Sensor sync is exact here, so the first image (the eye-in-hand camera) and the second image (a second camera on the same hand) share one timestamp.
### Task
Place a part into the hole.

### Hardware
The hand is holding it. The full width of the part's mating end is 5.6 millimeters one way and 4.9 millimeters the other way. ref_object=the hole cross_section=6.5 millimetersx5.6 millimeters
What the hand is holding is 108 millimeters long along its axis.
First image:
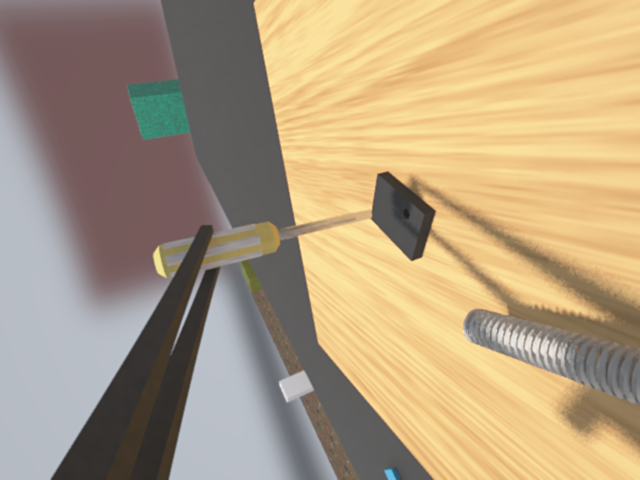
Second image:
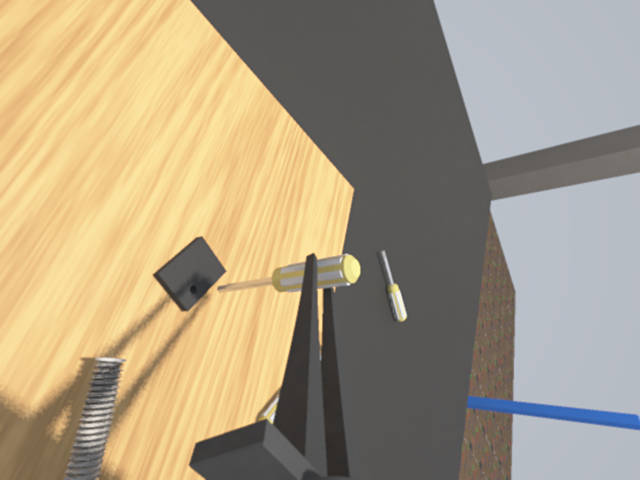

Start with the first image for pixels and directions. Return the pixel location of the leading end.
(370, 213)

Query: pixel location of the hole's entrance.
(405, 213)

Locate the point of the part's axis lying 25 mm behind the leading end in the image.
(327, 223)

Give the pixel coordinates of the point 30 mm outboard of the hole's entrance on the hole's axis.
(360, 227)

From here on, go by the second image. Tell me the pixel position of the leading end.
(219, 289)

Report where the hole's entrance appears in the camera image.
(193, 289)

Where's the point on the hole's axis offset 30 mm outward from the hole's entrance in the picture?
(220, 286)

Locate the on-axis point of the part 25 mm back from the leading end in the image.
(245, 285)

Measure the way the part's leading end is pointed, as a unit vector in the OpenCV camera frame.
[-0.82, 0.18, 0.54]

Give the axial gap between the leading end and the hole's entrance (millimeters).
22.3

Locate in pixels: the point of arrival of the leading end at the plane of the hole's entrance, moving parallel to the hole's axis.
(200, 291)

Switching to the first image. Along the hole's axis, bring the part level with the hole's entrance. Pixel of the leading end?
(403, 204)

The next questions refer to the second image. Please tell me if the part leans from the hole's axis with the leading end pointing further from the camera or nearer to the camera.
nearer

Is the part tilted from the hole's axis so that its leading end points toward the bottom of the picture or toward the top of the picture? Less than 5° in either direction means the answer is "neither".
neither

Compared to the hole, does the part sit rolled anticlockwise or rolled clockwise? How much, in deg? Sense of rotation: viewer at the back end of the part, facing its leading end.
Hard to tell from this view: probably between 2° clockwise and 28° anticlockwise. I'd look again from closer, or from another side.

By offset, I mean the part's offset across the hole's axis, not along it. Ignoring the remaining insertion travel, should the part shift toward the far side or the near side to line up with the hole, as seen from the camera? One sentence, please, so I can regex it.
It should shift toward the near side.

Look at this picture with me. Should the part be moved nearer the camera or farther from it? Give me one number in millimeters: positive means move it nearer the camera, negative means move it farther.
+5.5 mm

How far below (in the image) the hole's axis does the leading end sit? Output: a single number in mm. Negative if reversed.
1.6

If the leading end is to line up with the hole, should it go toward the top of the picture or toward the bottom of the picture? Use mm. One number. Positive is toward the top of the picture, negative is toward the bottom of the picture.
1.6

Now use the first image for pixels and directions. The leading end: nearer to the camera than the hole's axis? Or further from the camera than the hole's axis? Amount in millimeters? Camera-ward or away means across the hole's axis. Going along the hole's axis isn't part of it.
0.7 mm nearer
